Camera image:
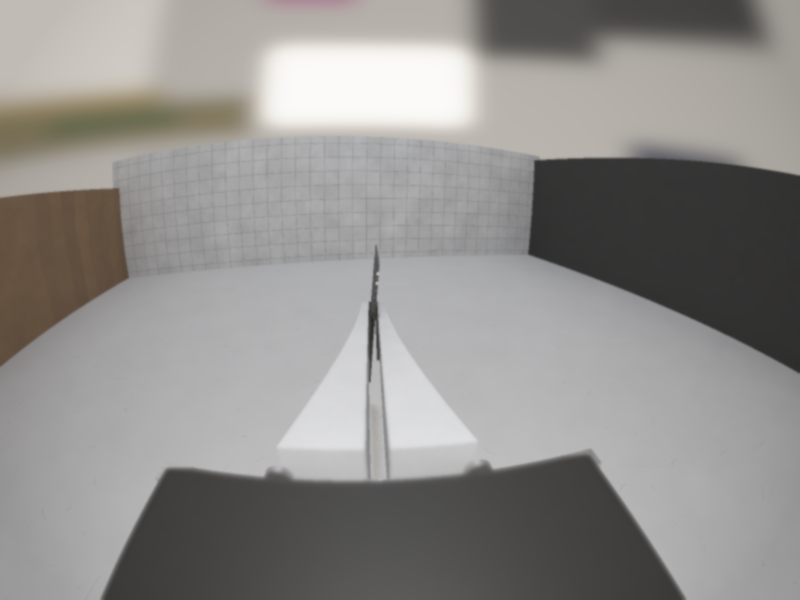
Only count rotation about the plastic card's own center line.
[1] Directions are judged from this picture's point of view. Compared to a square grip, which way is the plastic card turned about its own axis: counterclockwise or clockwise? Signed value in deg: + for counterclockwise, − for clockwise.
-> -5
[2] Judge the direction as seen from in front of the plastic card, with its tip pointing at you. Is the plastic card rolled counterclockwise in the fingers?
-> yes
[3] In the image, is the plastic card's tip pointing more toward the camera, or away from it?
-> away
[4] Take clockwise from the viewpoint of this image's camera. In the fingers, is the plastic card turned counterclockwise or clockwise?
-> clockwise
